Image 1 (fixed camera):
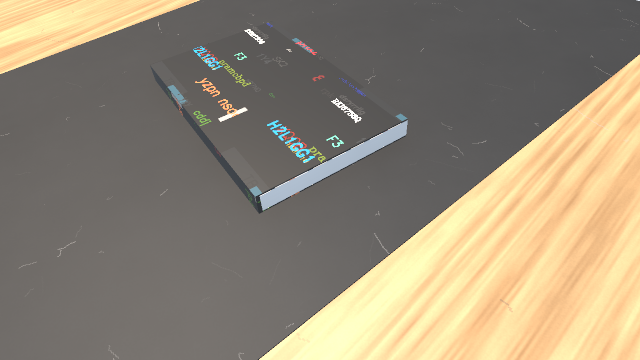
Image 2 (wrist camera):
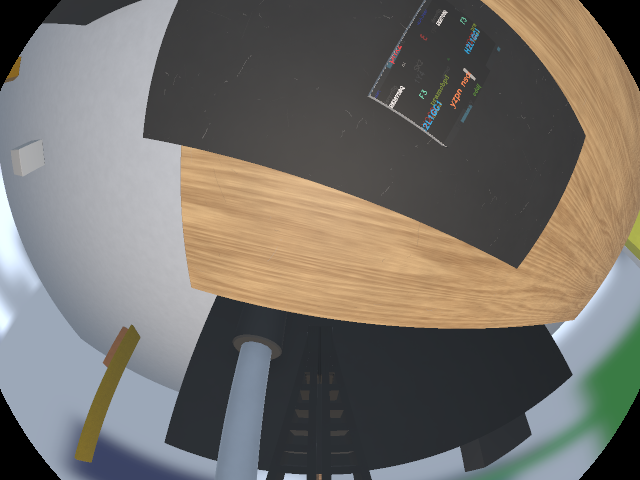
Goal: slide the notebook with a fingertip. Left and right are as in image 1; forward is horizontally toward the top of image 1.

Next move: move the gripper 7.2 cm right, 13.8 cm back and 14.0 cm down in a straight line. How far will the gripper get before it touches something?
About 18.4 cm
